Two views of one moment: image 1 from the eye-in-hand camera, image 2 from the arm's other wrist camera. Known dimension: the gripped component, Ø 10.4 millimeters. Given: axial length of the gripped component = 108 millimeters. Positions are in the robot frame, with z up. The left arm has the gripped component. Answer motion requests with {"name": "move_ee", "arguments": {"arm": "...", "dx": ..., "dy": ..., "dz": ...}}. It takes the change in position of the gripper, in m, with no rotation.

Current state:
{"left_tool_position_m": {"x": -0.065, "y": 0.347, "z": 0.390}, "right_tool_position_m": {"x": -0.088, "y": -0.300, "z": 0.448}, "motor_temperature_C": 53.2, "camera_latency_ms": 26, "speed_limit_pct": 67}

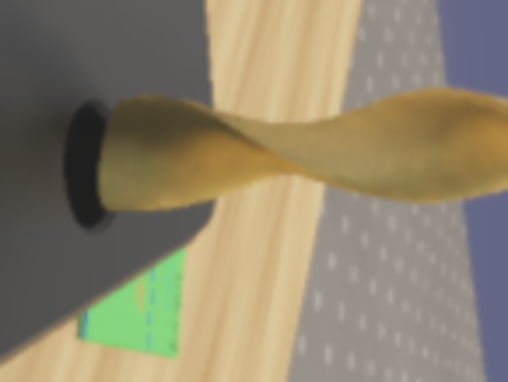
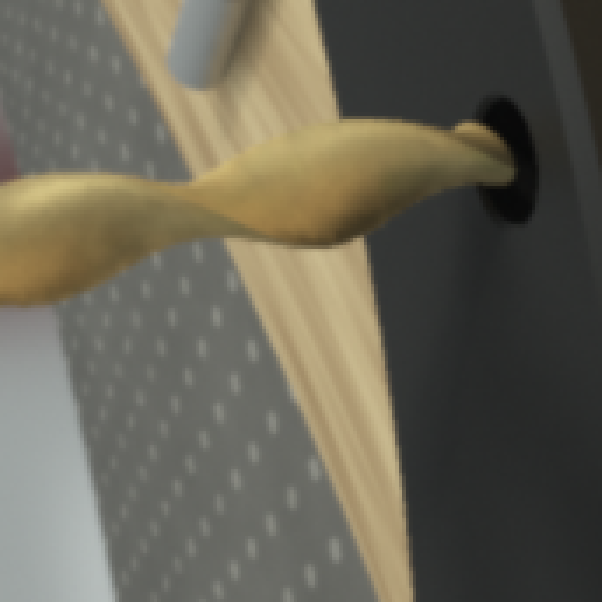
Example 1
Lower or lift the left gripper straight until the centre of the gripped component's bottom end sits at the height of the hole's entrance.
{"name": "move_ee", "arguments": {"arm": "left", "dx": 0.000, "dy": 0.000, "dz": -0.001}}
